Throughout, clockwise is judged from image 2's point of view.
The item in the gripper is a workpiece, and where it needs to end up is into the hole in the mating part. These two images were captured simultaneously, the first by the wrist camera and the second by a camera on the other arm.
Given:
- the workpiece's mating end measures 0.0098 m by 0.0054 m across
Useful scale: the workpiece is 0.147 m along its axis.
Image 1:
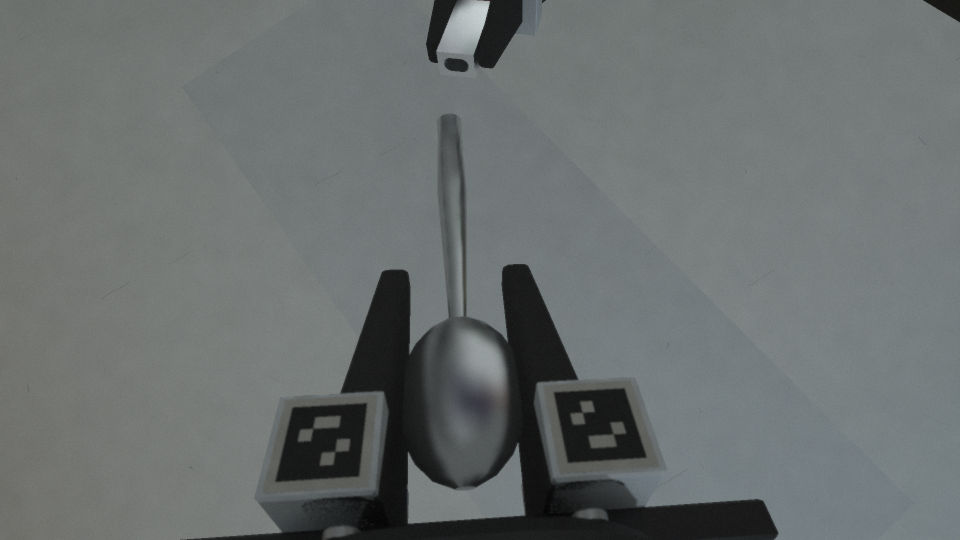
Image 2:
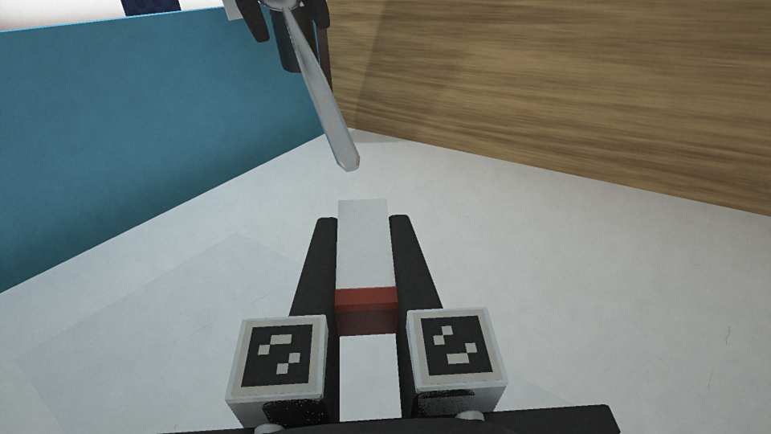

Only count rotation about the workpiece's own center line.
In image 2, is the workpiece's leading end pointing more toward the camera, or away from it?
Toward

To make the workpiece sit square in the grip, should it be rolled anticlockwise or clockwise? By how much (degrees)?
Anticlockwise, 5°
